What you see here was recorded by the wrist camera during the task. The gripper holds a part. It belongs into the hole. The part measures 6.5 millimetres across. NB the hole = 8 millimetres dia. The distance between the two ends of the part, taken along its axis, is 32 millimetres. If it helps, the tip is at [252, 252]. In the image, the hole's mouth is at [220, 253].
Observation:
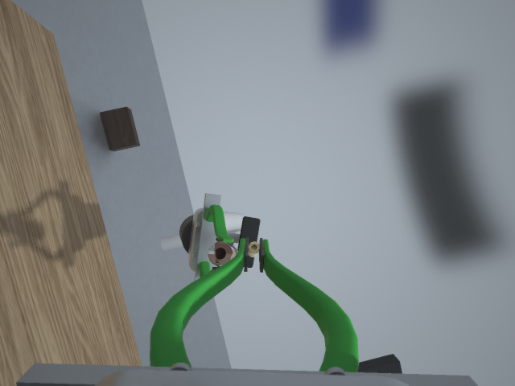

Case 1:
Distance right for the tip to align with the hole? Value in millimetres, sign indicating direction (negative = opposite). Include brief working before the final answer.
Tip at [252, 252], hole at [220, 253]
Gap along the axis ≈ 3.5 mm
Pushed straight in, it lands at [252, 252]
Its miss has a component of 32.7 px right
Scale that way ≈ 1.46 px/mm
Offset = 32.7 / 1.46 = 22.4 mm
Answer: -22.4

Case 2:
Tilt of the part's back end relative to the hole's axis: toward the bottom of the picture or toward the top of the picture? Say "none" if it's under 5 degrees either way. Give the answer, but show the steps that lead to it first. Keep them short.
Tip at [252, 252]
30 mm back along its center line: [254, 247]
If it were straight, that would be at [250, 248]
The difference has a component of 0.4 px toward the top of the picture
At about 1.8 px/mm, that's 0.4 / 1.8 = 0.2 mm
Its back end leans asin(0.2 / 30) = 0° that way
Answer: none
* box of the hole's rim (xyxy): [214, 247, 226, 259]
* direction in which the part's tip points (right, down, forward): [-0.04, 0.28, 0.96]
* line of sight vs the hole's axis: 10 degrees
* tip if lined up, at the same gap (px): [219, 253]
